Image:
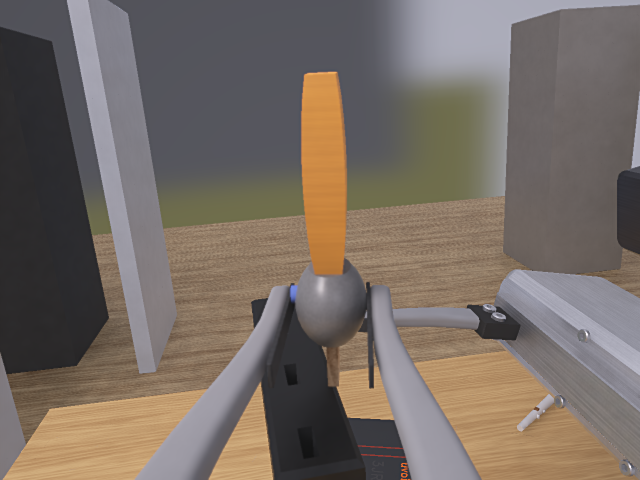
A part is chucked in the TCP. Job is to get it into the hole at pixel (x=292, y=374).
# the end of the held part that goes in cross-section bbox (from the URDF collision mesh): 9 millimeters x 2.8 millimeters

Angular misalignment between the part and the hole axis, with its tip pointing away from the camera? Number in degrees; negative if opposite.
0

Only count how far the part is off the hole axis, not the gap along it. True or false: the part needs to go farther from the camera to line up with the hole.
True

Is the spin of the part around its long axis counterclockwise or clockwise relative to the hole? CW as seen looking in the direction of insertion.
clockwise

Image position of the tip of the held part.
(334, 376)

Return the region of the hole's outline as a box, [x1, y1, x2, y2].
[283, 363, 301, 385]

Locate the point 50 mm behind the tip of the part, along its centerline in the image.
(326, 196)

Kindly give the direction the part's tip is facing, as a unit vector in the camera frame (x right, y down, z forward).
[0.05, 0.94, 0.34]

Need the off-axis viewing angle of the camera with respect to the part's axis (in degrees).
54°

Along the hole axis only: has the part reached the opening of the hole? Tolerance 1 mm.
yes

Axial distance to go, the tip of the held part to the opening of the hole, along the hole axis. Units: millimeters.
0 mm

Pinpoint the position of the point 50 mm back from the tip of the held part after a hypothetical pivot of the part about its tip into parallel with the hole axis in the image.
(326, 196)

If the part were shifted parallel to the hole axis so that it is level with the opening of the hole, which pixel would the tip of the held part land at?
(334, 377)
